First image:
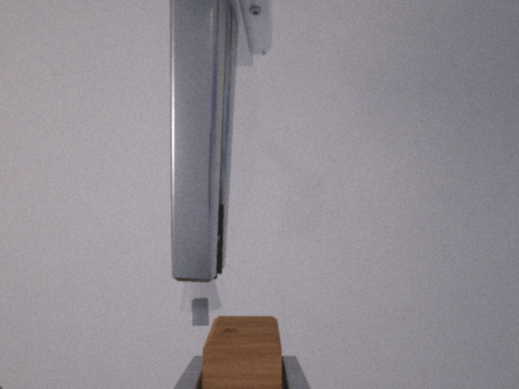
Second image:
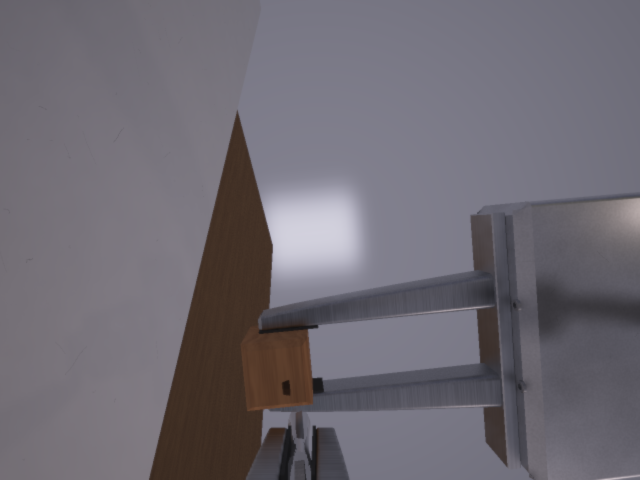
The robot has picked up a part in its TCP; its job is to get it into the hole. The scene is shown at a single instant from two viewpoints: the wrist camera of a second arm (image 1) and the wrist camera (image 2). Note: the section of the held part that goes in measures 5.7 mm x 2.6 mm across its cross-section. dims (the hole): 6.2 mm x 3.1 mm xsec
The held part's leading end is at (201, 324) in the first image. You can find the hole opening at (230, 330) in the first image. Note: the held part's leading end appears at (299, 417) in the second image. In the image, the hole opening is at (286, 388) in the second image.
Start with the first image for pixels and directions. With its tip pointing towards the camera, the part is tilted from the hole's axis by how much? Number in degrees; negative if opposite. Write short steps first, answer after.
If it were straight, the part would be seen about 68° from end-on
It's seen about 67° from end-on
Its rear end leans 68 - 67 = 1° towards the camera, so its tip points away from the camera
Answer: -1

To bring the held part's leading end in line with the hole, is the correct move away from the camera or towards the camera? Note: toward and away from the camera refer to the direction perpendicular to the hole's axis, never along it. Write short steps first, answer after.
The first image: tip at (201, 324), hole at (230, 330)
The second image: tip at (299, 417), hole at (286, 388)
Let g be the gap along the axis, d the offset away from the first image's camera, and s the offset to the right in the first image
s ≈ -10.6 mm
In the first image it looks 2.4 mm out along the axis: 0.92 g + 0.39 d + 0.02 s = 2.4
In the second image it looks 6.4 mm across the axis (right is positive): -0.94 d - 0.35 s = 6.4
Solving: g = 4.1 mm, d = -2.9 mm
Answer: away

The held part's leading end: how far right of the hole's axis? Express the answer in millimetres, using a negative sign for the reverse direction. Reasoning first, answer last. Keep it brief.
Tip at (201, 324), hole at (230, 330)
Gap along the axis ≈ 4.0 mm
Pushed straight in, it lands at (201, 335)
Its miss has a component of 29.8 px left
Scale that way ≈ 2.82 px/mm
Offset = 29.8 / 2.82 = 10.6 mm
Answer: -10.6

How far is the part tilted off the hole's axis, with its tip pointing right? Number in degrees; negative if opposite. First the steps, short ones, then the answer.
Tip at (201, 324)
10 mm back along its center line: (200, 296)
If it were straight, that would be at (201, 295)
The difference has a component of 0.9 px left
At about 2.89 px/mm, that's 0.9 / 2.89 = 0.3 mm
Its rear end leans asin(0.3 / 10) = 2° that way, so its tip points right
Answer: +2

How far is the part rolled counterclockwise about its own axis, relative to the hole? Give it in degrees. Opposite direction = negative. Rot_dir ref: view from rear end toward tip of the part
+1
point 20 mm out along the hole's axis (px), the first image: (231, 275)
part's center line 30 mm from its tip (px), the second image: (300, 472)
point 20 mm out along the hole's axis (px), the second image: (282, 414)
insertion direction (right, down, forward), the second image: [-0.03, -0.04, 1.00]
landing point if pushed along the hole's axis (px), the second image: (299, 412)
